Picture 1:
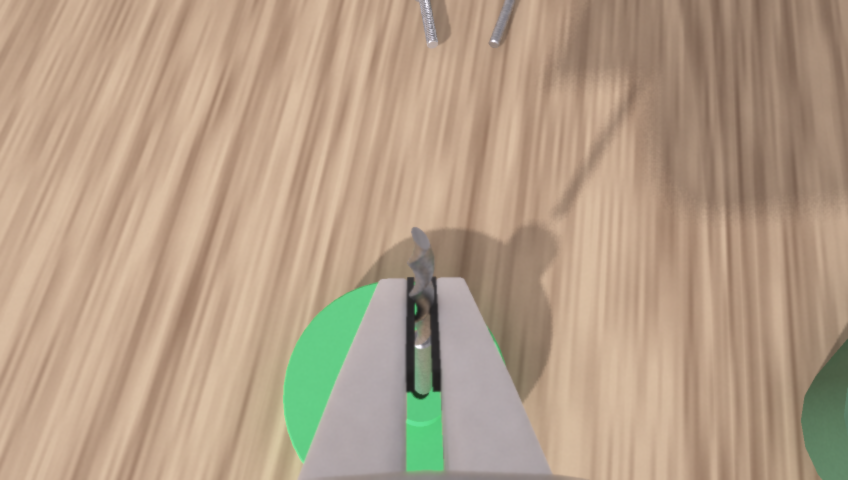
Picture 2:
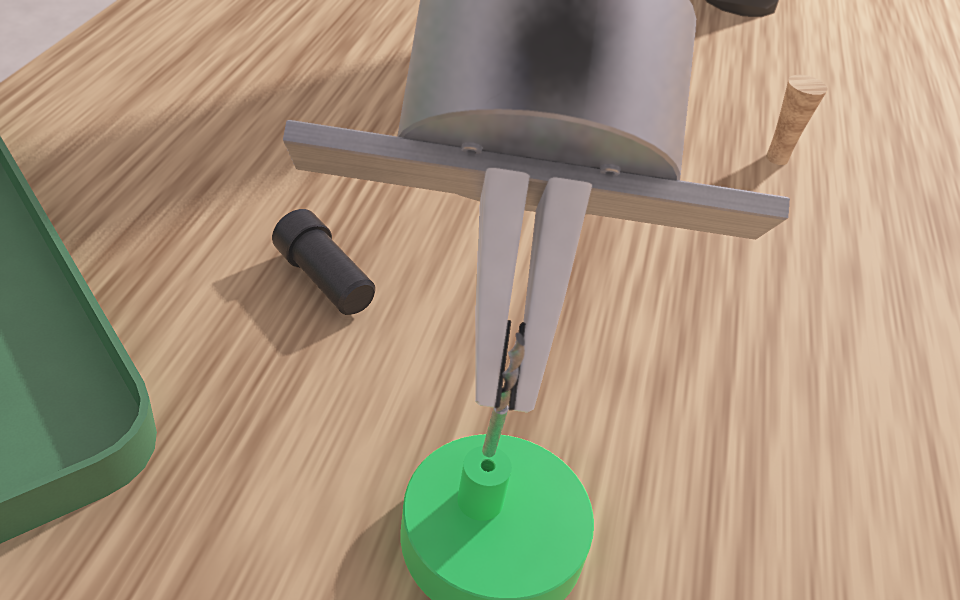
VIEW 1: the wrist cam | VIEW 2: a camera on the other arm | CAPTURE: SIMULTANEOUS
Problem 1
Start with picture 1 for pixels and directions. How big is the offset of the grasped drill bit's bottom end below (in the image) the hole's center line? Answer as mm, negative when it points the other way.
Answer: 0.0

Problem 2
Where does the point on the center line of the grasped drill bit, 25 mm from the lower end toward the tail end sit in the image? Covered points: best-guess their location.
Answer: [422, 339]

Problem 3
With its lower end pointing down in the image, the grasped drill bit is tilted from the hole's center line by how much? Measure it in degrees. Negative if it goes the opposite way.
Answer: 11

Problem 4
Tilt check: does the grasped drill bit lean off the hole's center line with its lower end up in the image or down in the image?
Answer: down

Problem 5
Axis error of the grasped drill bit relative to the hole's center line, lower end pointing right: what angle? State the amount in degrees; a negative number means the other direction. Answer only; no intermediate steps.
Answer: 1

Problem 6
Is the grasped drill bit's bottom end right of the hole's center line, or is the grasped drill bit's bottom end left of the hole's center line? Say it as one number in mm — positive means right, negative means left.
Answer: 0.5

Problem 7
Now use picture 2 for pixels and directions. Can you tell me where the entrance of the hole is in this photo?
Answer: [487, 465]

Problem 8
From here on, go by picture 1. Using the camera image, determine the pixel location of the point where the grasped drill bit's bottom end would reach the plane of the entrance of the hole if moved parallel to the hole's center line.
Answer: [422, 389]

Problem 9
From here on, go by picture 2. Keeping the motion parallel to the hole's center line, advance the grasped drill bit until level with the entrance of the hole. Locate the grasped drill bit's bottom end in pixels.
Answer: [485, 465]

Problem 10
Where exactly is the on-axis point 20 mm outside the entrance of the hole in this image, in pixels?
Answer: [496, 420]

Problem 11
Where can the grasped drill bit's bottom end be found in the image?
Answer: [488, 451]

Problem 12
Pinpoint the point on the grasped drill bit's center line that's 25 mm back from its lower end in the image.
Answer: [500, 409]

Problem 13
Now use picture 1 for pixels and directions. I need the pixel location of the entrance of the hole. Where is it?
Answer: [420, 389]

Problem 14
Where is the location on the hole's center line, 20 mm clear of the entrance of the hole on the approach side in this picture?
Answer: [421, 377]

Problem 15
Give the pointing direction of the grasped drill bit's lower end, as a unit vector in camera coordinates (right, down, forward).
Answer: [0.01, 0.53, 0.85]

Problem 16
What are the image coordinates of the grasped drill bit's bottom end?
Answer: [423, 386]

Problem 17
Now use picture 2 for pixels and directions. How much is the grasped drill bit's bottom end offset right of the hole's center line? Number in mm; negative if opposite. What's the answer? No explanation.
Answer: -0.5
